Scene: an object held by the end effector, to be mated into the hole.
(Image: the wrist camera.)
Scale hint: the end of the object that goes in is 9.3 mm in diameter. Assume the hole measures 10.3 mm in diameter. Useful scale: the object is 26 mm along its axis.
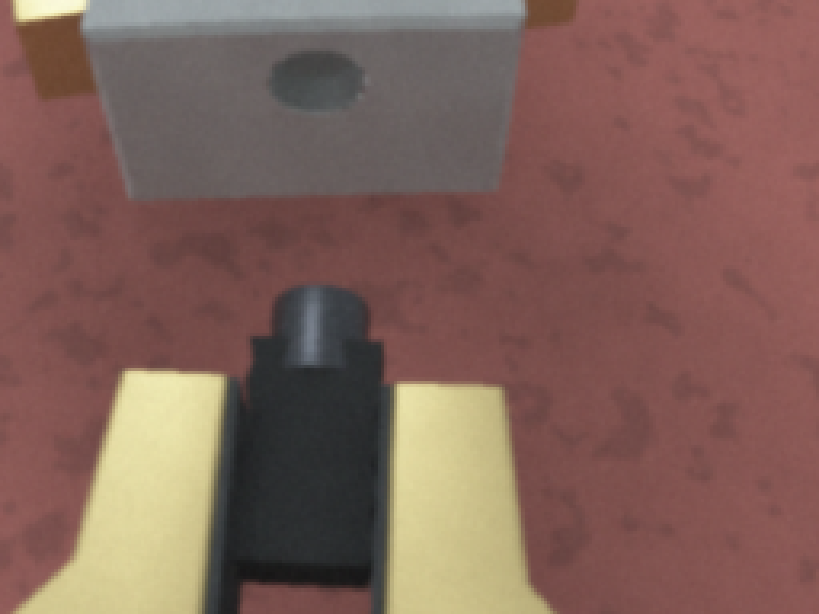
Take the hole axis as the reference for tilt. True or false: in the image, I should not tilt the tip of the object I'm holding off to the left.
False
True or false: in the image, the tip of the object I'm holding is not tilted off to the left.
True
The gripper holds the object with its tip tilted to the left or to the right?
The tip is tilted to the right.
